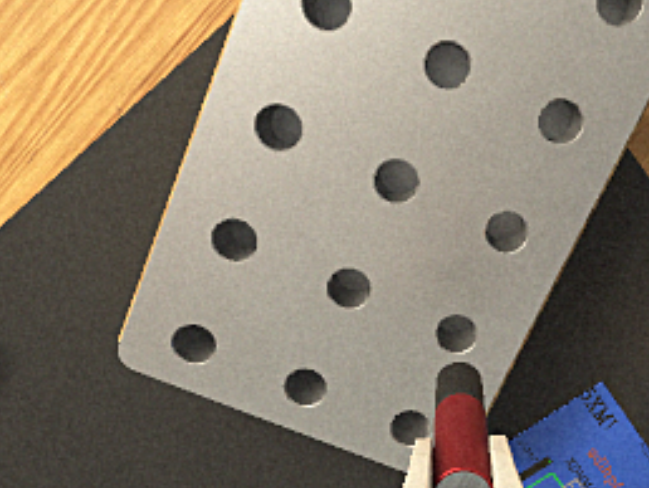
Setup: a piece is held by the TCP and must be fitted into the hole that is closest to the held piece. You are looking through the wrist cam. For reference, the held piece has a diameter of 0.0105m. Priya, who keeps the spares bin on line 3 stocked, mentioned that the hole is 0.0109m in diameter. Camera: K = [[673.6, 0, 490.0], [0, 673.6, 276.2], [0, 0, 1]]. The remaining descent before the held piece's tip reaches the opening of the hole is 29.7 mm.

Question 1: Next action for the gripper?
It's lined up and straight, so slide it straight in.
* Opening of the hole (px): (456, 334)
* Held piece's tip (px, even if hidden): (459, 382)
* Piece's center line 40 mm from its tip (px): (462, 482)
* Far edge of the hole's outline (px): (457, 353)
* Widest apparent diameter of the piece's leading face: 44 px
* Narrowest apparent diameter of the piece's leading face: 40 px
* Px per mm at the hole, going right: 3.7
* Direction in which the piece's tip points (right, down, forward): [-0.06, -0.28, 0.96]
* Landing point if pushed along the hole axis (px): (456, 335)
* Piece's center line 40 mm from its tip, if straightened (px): (464, 482)
